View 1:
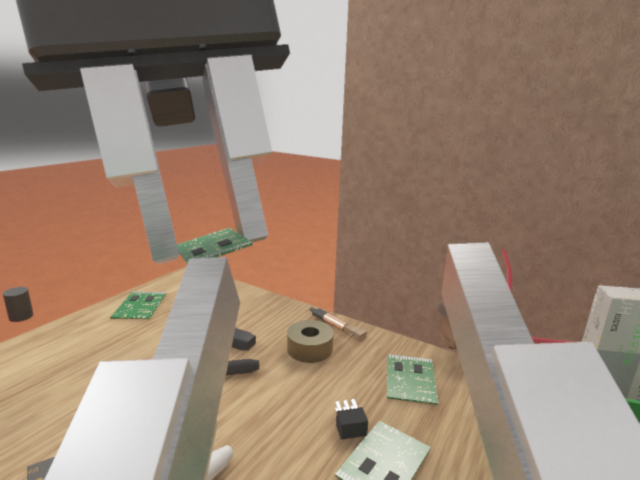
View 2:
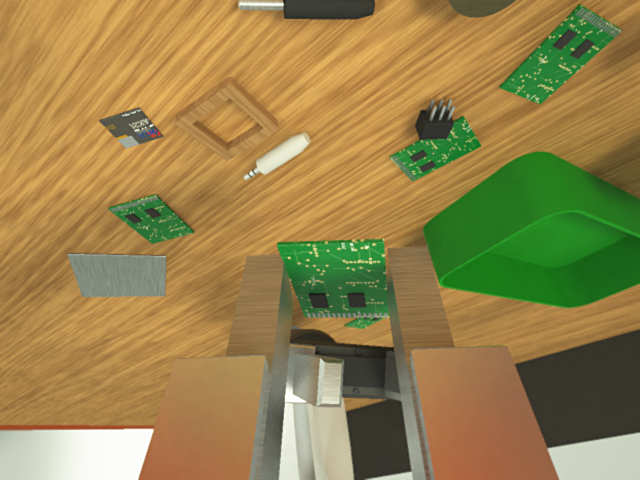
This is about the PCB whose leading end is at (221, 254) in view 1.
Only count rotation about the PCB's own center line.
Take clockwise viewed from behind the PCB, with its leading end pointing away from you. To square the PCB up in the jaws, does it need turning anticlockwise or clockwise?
Anticlockwise
